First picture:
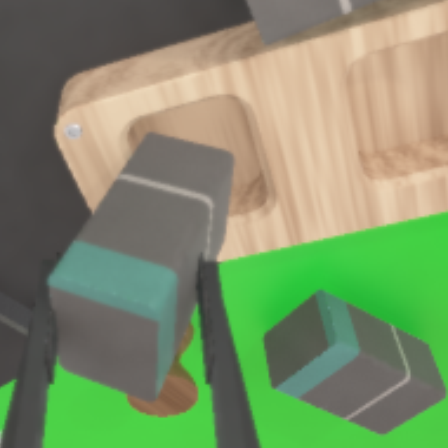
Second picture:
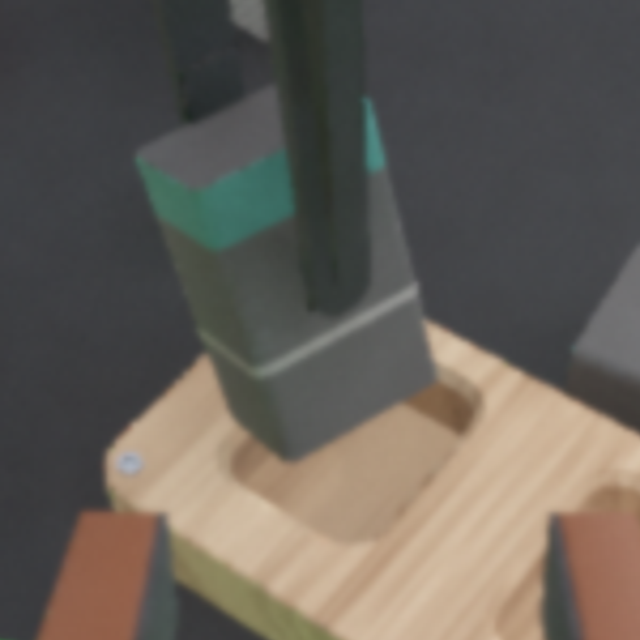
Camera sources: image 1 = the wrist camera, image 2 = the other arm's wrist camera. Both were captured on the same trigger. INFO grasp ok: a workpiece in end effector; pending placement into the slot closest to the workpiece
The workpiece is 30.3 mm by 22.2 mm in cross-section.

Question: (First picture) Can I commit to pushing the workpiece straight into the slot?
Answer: No. Swing the workpiece's tail end 22° to the right, pivoting on its leading end. Turn it 19° anticlockwise, as seen from its tail end. Move the workpiece 4.0 mm to the right. Then push it straight in.
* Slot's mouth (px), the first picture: (200, 172)
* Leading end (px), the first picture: (185, 190)
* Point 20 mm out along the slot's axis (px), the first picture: (206, 226)
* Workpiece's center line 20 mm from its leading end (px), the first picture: (156, 244)
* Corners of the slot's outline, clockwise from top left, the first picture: (120, 128), (240, 95), (273, 212), (166, 237)
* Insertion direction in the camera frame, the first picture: [0.02, -0.61, 0.79]
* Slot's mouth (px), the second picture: (352, 430)
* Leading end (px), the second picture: (333, 396)
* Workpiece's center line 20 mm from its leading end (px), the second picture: (301, 294)
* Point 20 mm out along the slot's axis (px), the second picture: (350, 353)
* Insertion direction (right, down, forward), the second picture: [0.01, 0.56, 0.83]
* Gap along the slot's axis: 5.9 mm
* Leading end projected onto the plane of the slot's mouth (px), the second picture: (334, 418)
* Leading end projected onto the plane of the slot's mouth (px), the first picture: (184, 175)
